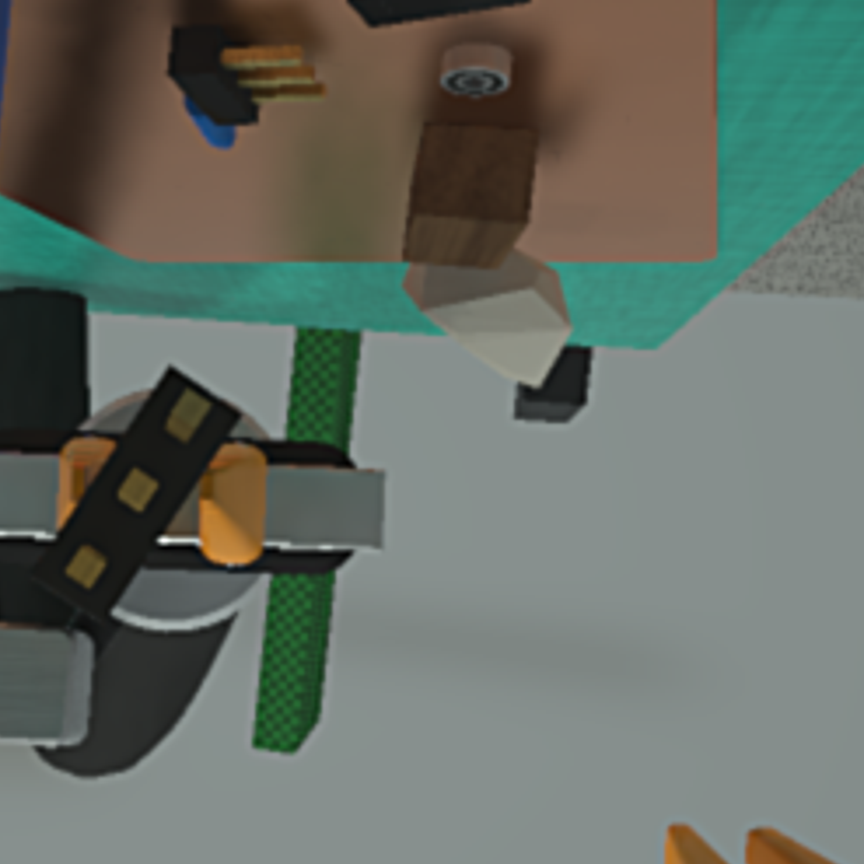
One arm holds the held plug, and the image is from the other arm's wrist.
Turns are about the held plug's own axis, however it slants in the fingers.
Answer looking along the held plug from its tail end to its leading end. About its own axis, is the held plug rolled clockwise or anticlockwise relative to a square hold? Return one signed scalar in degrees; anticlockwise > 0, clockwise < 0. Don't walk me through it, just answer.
31
